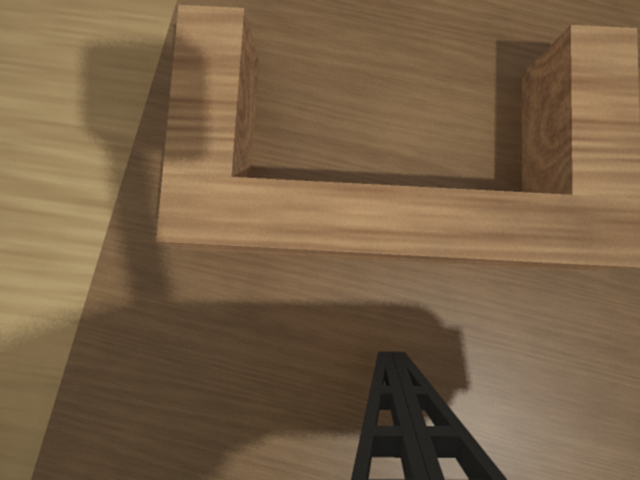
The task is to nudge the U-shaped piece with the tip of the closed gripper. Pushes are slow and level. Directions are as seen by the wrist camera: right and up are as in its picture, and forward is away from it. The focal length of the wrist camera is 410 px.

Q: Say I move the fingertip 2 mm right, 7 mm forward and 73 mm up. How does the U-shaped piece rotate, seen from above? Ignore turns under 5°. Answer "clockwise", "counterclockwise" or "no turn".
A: no turn

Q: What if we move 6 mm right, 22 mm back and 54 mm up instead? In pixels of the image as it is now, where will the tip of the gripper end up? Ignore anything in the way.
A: (423, 201)

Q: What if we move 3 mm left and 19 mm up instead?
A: (382, 304)
